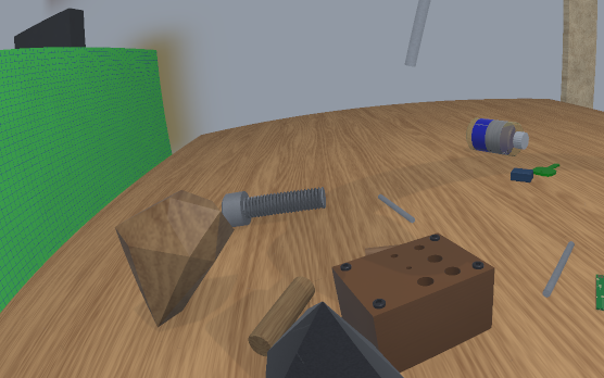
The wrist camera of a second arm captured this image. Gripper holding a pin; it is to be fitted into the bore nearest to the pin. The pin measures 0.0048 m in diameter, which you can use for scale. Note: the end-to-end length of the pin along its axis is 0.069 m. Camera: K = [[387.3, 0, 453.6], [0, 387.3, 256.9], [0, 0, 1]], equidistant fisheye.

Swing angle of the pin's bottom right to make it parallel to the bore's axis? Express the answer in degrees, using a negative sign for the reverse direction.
13
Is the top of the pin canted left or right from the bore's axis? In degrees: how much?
right, 13 degrees
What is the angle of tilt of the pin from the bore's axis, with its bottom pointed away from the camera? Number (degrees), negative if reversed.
11
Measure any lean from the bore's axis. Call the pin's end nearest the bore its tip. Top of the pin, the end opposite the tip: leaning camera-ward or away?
Camera-ward
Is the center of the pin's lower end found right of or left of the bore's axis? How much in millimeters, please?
0 mm
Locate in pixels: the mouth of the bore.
(419, 247)
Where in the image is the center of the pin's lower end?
(410, 65)
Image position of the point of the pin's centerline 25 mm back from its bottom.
(422, 10)
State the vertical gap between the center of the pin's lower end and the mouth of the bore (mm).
89 mm
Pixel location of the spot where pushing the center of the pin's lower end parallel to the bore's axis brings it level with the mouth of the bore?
(418, 247)
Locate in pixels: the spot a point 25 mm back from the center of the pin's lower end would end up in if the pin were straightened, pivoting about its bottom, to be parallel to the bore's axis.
(408, 9)
